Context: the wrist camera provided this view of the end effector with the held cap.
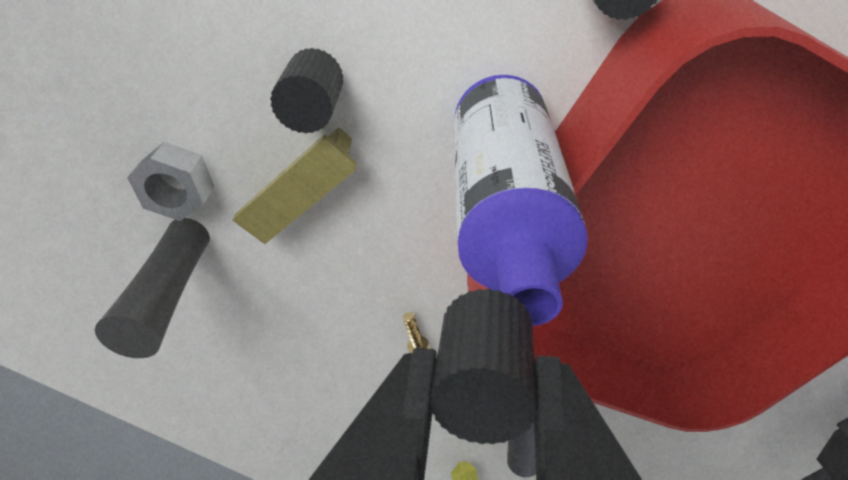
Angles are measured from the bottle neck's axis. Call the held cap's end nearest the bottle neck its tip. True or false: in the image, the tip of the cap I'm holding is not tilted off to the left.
True

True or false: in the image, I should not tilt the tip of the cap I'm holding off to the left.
False

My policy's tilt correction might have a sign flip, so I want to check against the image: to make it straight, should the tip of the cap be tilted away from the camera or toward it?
The tip should be tilted toward the camera.

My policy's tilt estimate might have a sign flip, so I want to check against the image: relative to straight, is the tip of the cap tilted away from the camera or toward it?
The tip is tilted away from the camera.

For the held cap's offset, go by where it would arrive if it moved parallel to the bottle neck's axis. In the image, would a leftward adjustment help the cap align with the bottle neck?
No

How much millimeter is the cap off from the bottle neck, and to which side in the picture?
11 mm to the left

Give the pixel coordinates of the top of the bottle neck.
(532, 306)

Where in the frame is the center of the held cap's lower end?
(487, 325)

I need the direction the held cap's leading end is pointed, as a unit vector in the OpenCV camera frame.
[0.13, -0.50, 0.85]

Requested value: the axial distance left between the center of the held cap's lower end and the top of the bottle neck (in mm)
6 mm

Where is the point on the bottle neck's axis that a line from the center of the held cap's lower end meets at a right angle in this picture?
(535, 325)

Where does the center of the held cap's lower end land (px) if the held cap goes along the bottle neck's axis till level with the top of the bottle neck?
(485, 305)
